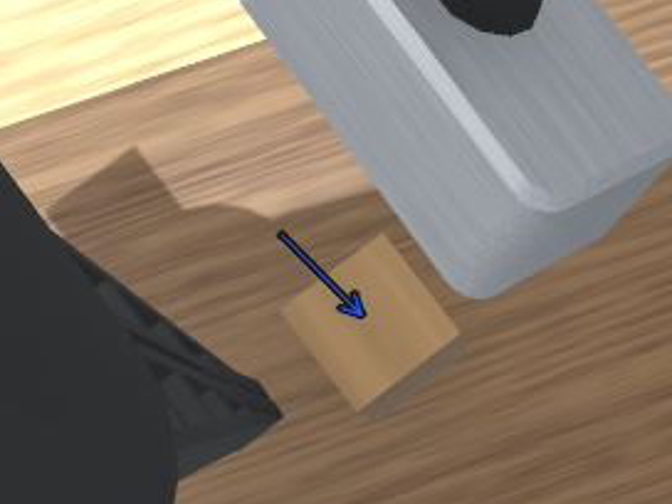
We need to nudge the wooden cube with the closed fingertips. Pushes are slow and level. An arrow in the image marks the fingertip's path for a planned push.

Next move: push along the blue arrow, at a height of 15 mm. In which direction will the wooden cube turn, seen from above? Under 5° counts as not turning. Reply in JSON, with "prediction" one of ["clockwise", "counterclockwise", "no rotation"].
{"prediction": "no rotation"}
